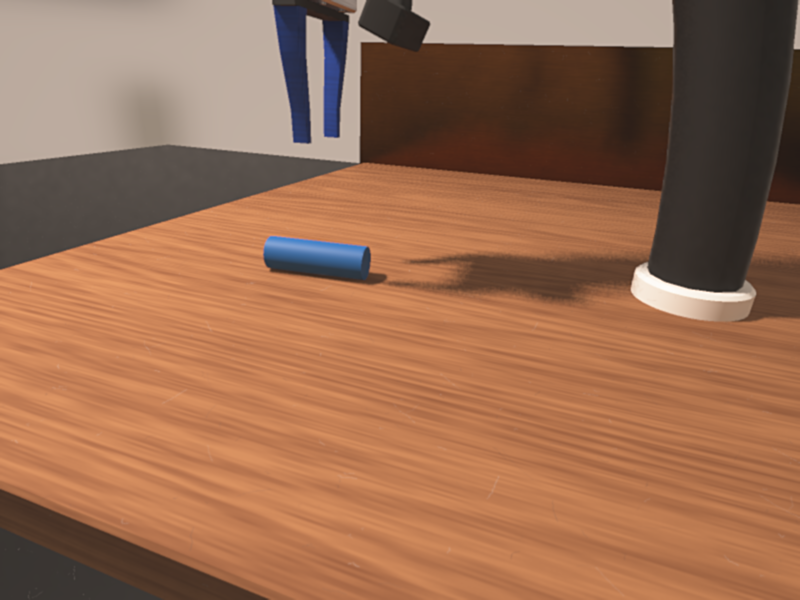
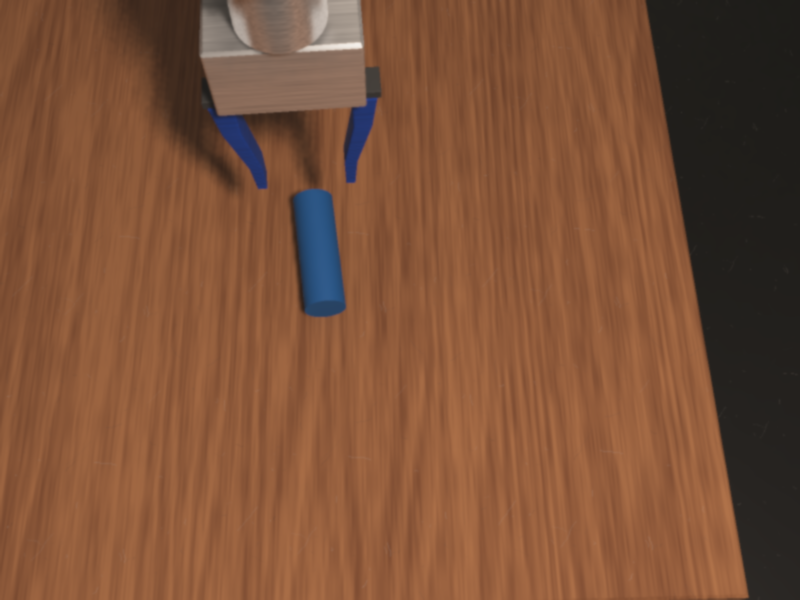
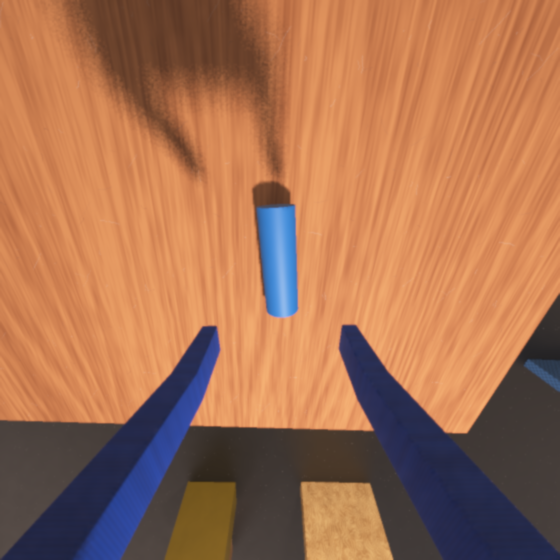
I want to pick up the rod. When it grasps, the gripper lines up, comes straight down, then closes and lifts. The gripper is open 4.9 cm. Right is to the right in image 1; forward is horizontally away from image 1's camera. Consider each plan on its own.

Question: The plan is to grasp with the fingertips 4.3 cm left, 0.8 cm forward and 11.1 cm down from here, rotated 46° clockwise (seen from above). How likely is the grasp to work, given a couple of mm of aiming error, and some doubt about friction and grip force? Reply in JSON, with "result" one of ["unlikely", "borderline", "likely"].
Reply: {"result": "unlikely"}

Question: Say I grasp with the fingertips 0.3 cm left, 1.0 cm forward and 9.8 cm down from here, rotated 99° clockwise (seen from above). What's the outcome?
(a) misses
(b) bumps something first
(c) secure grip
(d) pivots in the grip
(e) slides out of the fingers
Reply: b

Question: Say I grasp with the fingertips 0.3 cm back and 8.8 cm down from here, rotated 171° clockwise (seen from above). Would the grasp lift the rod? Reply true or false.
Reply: false

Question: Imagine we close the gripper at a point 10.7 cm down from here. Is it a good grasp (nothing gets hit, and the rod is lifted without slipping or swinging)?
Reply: Yes

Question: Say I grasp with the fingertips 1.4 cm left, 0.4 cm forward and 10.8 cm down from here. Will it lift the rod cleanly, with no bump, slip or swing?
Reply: Yes.

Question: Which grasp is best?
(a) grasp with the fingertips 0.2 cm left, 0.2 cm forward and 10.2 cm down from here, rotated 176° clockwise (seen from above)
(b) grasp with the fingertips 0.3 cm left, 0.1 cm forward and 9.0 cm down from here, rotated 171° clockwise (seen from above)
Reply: (a)

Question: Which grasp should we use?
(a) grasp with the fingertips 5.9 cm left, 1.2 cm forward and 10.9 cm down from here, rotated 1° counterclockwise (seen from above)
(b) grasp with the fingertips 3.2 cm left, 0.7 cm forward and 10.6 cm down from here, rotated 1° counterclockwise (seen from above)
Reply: (b)

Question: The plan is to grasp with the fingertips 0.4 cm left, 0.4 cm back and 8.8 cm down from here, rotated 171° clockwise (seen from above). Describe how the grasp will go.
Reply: It slips out as the fingers close.

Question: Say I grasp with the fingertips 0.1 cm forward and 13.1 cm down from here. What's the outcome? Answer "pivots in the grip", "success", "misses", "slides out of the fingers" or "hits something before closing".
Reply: hits something before closing
